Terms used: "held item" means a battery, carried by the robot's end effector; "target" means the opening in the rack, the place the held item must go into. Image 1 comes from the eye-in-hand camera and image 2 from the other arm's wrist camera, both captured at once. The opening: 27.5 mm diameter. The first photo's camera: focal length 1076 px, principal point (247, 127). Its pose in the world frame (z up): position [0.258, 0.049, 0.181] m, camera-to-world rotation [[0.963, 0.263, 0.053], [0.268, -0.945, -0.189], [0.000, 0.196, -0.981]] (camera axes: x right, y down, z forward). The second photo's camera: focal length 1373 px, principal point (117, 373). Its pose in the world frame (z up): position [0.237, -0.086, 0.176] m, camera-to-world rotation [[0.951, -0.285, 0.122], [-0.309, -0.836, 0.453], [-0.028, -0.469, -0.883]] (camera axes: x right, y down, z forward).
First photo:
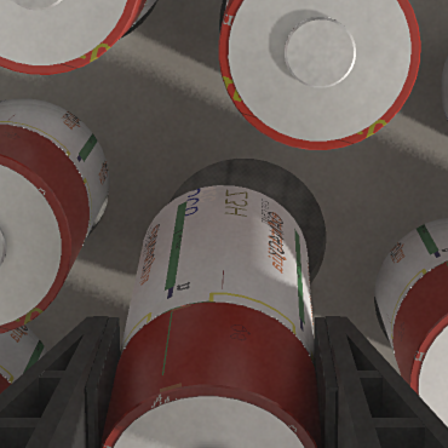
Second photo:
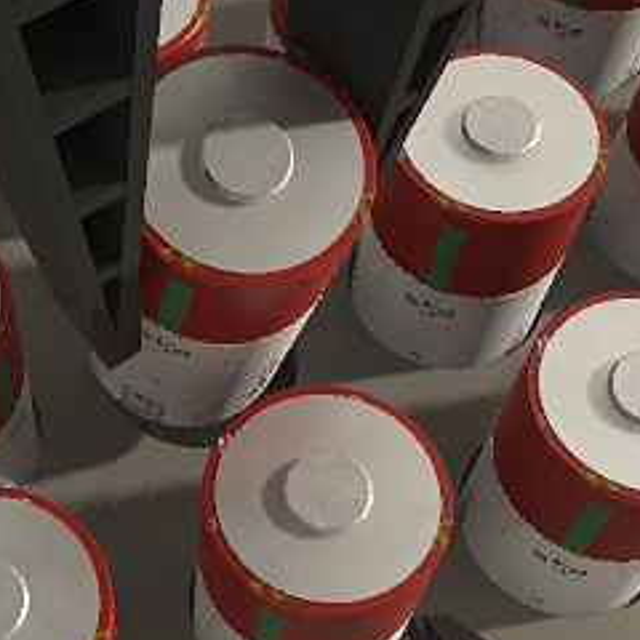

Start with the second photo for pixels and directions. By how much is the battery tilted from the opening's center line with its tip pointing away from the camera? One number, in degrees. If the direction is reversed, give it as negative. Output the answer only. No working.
+10.0
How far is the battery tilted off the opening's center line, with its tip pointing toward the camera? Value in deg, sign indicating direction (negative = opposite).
-10.0
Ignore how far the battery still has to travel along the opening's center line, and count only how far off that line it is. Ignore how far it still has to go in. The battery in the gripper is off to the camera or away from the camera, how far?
To the camera, 1.8 mm.
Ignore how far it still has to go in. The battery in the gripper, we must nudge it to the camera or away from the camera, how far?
Away from the camera, 1.8 mm.
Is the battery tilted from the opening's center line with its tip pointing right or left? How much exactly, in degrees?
Left, 6.5°
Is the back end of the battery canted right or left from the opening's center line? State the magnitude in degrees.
Right, 6.5°
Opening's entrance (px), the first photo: (243, 238)
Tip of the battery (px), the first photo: (224, 258)
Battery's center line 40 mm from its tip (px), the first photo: (213, 423)
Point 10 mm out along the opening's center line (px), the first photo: (243, 257)
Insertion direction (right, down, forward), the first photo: [0.00, -0.20, 0.98]
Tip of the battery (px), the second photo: (182, 331)
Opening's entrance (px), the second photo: (198, 357)
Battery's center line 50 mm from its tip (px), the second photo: (245, 160)
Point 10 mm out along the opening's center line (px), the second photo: (200, 321)
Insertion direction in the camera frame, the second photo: [0.03, 0.47, 0.88]
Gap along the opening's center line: 10.2 mm
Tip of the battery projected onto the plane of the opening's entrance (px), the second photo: (181, 368)
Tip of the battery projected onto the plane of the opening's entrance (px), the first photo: (226, 239)
